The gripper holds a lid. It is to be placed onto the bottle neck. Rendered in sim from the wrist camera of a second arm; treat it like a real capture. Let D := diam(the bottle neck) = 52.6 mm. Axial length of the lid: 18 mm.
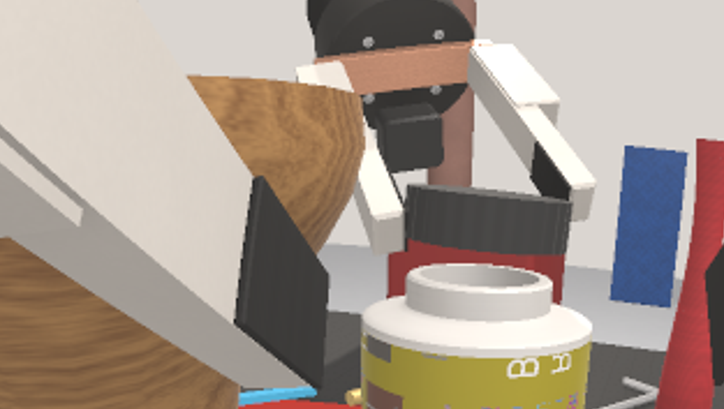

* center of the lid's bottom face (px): (484, 241)
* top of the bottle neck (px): (479, 275)
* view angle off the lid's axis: 84°
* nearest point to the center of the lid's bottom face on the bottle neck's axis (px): (482, 241)
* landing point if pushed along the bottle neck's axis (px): (482, 275)
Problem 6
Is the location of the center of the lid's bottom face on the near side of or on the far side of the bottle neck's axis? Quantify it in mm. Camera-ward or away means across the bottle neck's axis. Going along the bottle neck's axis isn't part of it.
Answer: Can't tell exactly from this view: probably between 6 mm to the near side and 14 mm to the far side. I'd look again from closer, or from another side.
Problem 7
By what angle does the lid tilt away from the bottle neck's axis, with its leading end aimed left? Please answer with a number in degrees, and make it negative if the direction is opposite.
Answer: 3
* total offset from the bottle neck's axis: 1 mm
